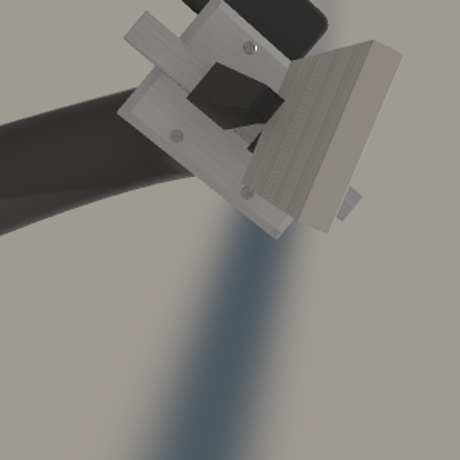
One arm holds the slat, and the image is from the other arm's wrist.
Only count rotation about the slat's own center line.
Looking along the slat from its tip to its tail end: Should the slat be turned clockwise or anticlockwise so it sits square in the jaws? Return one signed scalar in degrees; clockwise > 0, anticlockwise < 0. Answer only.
17
